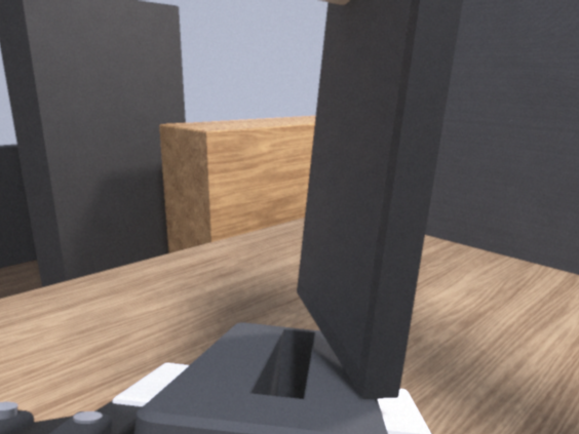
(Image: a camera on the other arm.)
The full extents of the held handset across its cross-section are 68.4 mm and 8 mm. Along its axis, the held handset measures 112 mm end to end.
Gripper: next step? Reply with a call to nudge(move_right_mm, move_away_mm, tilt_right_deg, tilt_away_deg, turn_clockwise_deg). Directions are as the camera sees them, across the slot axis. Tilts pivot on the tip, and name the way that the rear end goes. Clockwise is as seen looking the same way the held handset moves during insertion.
nudge(-11.4, -0.4, -1, 11, 17)
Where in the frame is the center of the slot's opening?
[291, 354]
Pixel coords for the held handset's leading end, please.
[335, 334]
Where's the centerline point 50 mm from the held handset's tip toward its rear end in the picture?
[358, 149]
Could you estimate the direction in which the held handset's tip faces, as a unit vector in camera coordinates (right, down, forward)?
[-0.11, 0.97, 0.21]
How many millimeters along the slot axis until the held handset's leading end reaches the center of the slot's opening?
6.7 mm
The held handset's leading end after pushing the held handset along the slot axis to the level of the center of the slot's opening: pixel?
[332, 358]
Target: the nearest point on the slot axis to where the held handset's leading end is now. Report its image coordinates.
[293, 330]
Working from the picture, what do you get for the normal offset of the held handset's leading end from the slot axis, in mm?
11.4 mm
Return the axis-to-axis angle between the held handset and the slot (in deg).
11°
